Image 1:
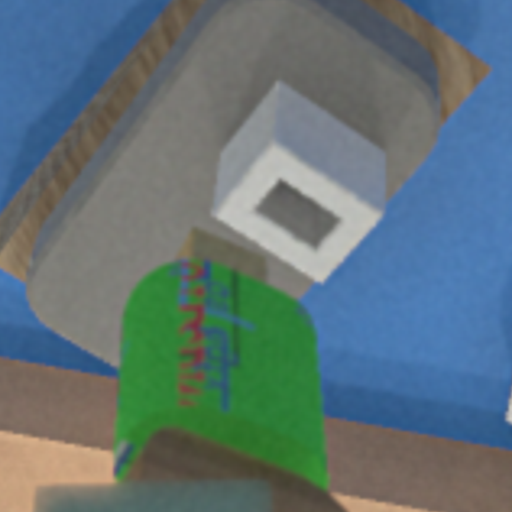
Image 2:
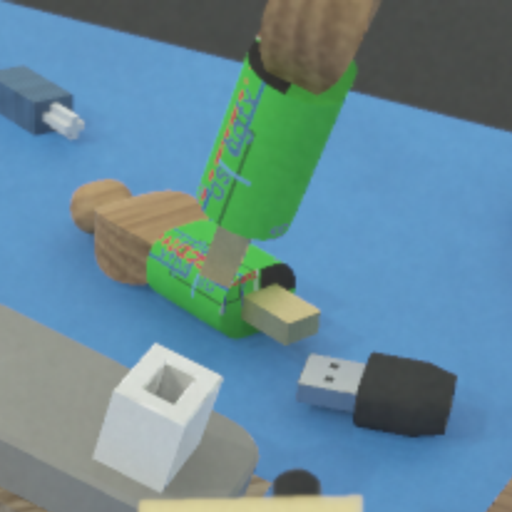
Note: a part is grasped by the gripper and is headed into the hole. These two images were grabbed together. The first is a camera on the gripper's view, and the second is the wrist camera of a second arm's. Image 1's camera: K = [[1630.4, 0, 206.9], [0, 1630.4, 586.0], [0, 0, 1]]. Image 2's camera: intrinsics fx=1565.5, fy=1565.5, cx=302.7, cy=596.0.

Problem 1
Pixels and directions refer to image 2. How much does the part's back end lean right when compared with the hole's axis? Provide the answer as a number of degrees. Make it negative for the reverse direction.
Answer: 2

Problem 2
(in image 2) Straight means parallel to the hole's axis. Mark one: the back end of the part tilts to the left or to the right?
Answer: right

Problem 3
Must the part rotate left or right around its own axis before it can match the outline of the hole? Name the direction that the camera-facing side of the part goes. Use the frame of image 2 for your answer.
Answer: Left

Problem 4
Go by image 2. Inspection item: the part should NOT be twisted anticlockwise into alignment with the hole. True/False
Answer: True

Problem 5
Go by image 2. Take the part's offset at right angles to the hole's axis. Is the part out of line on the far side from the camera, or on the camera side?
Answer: On the far side from the camera, 9.8 mm.

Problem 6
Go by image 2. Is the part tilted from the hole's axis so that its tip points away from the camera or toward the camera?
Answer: Away

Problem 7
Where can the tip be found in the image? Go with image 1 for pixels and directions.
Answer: (219, 258)

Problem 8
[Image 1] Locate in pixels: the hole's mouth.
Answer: (297, 215)

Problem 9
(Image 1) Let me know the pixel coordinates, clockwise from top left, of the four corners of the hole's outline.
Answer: (279, 179), (342, 220), (315, 250), (253, 211)

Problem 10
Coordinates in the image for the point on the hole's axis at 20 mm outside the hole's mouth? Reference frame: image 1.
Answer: (290, 312)

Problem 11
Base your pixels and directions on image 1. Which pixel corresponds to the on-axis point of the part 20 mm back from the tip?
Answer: (220, 365)

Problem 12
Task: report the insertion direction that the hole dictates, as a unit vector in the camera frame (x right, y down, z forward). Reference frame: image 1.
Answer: [0.08, -0.71, 0.70]

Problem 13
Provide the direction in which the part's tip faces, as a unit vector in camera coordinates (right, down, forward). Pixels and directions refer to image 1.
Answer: [0.00, -0.71, 0.71]

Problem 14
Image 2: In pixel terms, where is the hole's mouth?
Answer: (170, 382)

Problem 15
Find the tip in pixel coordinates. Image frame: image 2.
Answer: (221, 267)

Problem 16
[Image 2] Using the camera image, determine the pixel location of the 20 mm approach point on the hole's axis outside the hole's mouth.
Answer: (204, 281)

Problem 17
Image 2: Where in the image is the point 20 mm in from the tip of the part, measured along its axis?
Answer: (262, 165)

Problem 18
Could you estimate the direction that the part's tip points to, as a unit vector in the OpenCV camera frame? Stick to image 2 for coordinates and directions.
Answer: [-0.35, 0.63, 0.70]

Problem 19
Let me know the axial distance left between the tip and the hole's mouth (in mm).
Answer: 17.6 mm

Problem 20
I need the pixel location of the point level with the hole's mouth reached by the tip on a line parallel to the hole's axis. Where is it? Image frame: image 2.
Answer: (191, 353)

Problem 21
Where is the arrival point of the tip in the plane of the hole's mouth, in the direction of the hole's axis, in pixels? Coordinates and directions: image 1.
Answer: (230, 175)
